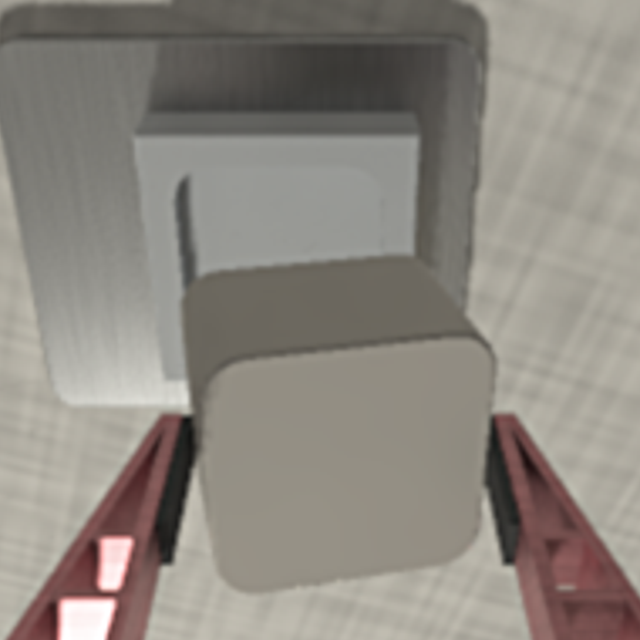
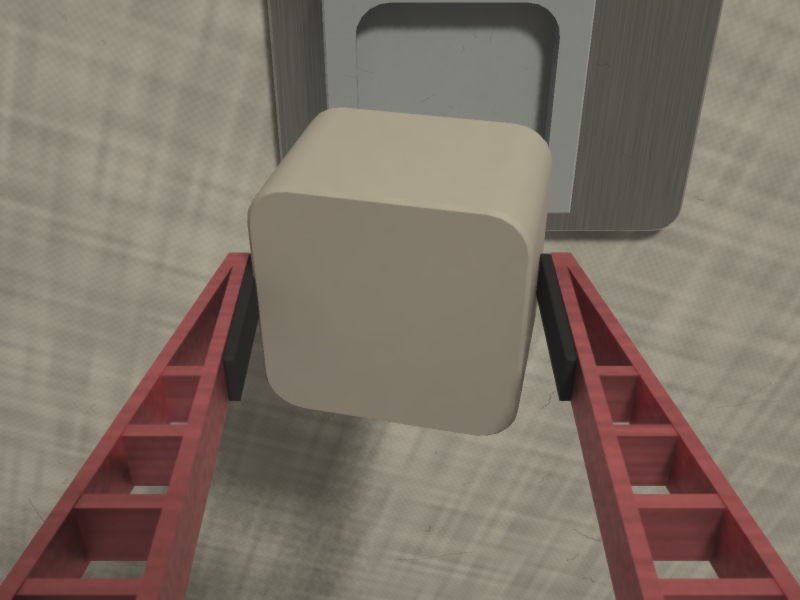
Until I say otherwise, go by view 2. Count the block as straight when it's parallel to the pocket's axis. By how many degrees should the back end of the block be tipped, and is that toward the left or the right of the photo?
13°, toward the right.

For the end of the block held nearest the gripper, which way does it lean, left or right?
left

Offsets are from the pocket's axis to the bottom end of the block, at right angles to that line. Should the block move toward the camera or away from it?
toward

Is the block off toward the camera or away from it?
away

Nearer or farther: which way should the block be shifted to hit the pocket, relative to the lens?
Nearer

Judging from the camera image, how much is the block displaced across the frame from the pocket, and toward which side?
6.5 mm toward the left

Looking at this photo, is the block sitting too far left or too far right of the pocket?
It's sitting too far left.

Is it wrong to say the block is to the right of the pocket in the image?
Yes
